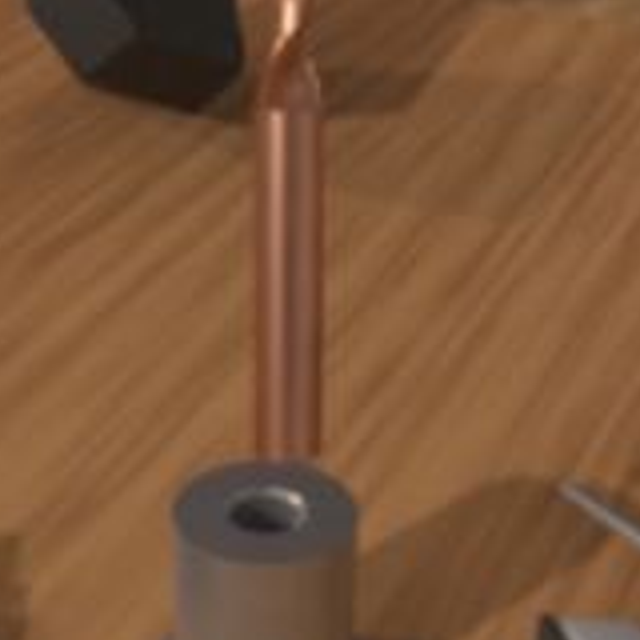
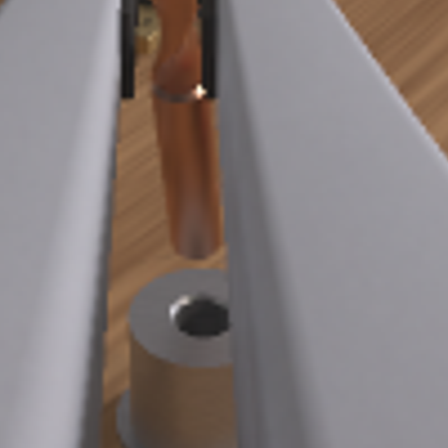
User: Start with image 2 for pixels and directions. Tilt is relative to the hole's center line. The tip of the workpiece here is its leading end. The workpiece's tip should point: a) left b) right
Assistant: a

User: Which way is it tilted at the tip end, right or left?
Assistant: right

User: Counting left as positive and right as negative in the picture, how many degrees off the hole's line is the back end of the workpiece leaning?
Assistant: 4°

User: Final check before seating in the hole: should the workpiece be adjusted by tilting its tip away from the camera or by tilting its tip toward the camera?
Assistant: It should be adjusted by tilting its tip 18° toward the camera.

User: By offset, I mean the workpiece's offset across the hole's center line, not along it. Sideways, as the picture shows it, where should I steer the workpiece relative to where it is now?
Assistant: Further right

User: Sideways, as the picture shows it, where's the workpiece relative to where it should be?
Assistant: Too far left

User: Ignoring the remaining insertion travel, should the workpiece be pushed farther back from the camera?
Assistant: No.
